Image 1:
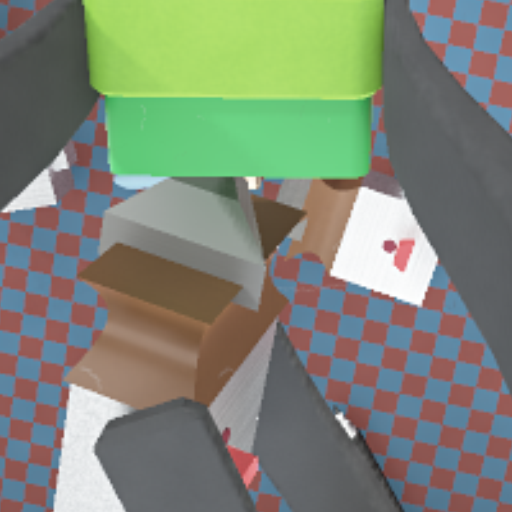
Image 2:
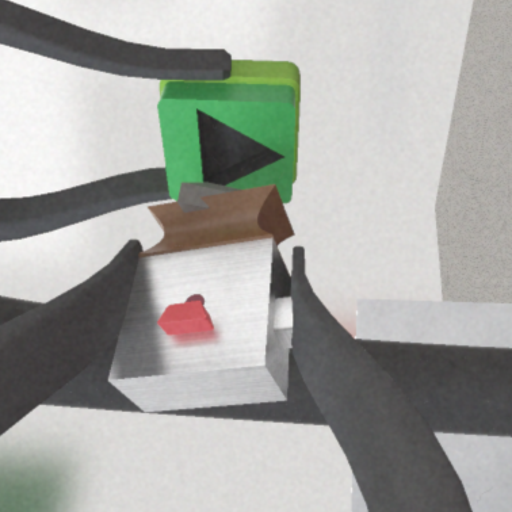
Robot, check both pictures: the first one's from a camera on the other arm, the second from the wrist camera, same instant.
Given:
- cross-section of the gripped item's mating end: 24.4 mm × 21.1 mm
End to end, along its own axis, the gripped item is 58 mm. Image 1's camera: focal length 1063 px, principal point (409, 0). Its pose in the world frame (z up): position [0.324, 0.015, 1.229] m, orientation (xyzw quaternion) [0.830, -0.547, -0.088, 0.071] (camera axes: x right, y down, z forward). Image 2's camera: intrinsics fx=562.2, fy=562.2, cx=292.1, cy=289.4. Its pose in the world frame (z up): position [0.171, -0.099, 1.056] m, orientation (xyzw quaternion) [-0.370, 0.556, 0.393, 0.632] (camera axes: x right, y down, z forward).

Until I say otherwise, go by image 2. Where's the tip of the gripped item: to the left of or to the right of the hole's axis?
right
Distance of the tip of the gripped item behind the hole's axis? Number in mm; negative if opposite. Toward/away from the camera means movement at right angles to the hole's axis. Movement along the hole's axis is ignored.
6.2
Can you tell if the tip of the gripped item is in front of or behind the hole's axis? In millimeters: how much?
6.2 mm behind
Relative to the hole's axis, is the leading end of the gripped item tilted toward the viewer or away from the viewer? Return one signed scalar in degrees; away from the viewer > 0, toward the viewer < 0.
-11
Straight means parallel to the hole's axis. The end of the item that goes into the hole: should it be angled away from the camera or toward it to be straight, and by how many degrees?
Away from the camera, 11°
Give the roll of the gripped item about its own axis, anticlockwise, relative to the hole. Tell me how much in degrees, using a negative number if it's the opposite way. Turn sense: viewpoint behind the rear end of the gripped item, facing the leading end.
17
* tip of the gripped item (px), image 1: (213, 180)
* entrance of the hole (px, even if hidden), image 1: (255, 115)
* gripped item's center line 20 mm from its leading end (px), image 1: (192, 302)
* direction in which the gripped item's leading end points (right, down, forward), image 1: [0.21, -0.94, -0.28]
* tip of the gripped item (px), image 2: (226, 194)
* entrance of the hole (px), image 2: (228, 155)
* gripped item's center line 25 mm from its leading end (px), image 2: (216, 266)
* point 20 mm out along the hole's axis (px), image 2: (222, 196)
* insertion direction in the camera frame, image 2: [0.00, -0.69, 0.72]
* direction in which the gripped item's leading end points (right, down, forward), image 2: [0.03, -0.82, 0.58]
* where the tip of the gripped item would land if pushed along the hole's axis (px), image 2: (229, 174)
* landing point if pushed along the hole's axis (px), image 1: (210, 114)
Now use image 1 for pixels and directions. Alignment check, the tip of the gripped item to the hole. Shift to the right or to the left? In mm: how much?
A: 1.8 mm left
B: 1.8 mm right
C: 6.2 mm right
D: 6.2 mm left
C
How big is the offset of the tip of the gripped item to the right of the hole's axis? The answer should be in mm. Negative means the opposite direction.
-6.2
